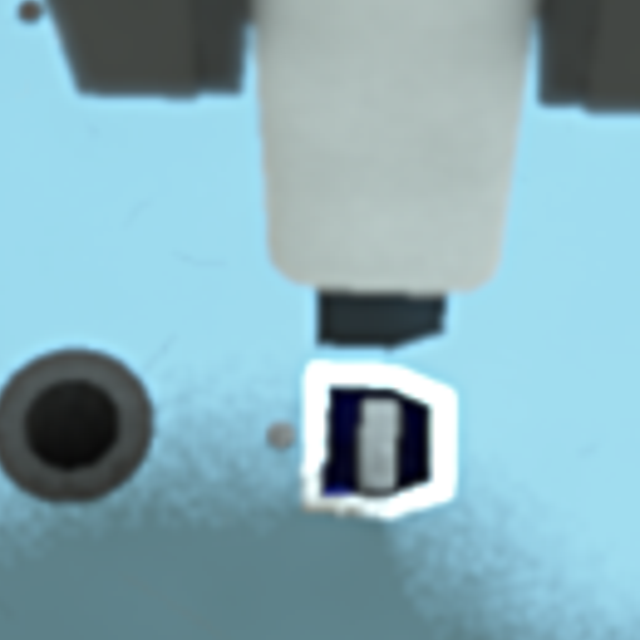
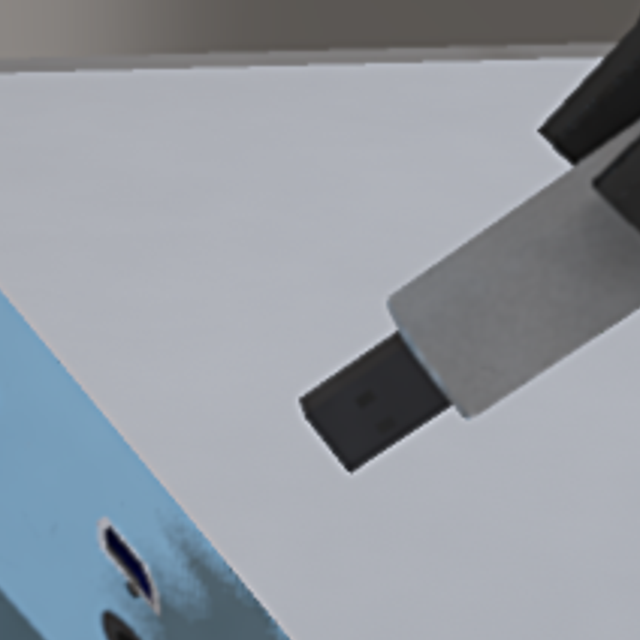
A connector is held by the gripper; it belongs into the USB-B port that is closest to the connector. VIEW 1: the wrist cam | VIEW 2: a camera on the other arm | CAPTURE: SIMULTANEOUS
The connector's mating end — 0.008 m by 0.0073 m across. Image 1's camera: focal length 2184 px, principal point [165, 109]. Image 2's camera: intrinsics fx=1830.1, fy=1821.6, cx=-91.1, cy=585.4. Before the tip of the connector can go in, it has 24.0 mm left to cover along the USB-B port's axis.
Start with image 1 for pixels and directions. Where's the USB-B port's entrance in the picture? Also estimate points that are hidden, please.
[378, 440]

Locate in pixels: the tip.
[382, 288]

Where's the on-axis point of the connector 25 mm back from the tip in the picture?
[390, 65]

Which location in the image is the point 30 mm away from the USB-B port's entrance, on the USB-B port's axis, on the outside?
[386, 243]

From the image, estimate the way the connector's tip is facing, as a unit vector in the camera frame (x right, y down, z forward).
[0.07, 0.50, 0.86]

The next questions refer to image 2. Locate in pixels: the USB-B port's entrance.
[127, 561]

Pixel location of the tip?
[321, 431]

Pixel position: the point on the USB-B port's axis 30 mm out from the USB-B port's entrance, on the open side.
[372, 396]

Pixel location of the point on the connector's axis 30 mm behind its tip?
[588, 249]

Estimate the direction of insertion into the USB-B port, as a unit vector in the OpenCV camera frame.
[-0.77, 0.54, 0.34]

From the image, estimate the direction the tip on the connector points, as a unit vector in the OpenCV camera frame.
[-0.76, 0.55, 0.34]

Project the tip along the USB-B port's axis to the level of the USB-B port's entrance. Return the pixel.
[127, 561]

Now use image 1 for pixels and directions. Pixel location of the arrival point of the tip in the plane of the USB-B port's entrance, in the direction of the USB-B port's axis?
[376, 440]
